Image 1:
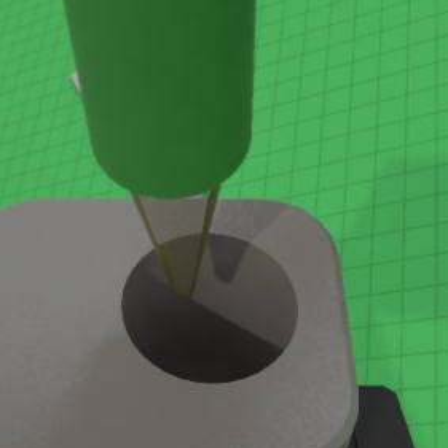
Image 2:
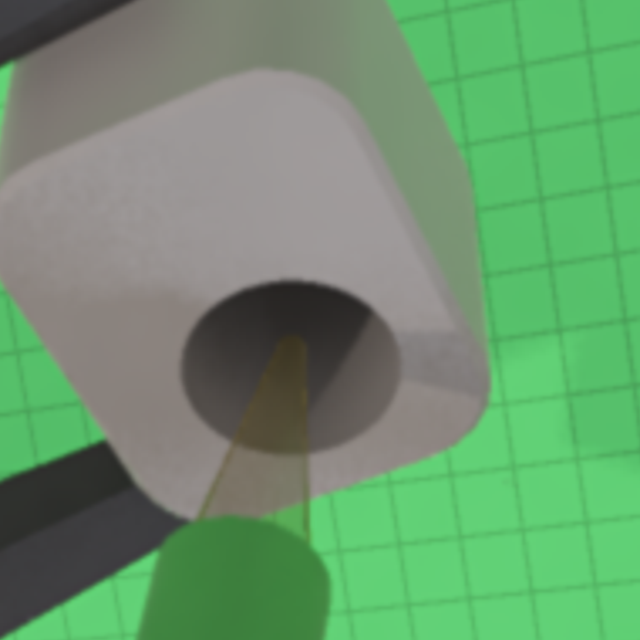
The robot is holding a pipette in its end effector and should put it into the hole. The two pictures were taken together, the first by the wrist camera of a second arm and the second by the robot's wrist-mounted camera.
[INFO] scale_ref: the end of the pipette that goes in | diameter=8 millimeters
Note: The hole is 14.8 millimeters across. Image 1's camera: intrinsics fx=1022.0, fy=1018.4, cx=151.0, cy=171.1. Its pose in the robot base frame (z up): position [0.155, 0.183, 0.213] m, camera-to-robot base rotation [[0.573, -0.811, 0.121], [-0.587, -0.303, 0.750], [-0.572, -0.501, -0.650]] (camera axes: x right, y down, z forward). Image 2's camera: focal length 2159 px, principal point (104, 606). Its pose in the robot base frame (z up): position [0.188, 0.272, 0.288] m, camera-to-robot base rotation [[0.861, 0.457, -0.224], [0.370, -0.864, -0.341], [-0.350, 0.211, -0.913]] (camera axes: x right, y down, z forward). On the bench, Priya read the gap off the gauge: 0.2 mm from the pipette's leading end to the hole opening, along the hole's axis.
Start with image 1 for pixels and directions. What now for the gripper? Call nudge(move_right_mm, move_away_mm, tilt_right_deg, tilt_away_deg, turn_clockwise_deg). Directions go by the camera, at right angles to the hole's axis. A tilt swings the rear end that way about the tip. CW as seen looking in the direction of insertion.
nudge(2.2, -0.9, 3, 6, 0)
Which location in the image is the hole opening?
(209, 304)
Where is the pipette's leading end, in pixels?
(183, 291)
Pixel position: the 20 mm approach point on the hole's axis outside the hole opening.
(222, 147)
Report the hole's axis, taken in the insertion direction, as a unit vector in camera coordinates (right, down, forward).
[0.00, 0.64, 0.77]
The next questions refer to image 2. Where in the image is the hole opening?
(290, 370)
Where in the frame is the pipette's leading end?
(292, 344)
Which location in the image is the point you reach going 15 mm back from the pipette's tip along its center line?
(261, 492)
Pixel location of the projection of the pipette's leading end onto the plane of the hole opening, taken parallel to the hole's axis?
(292, 341)
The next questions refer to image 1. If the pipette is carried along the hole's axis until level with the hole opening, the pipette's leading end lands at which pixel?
(183, 293)
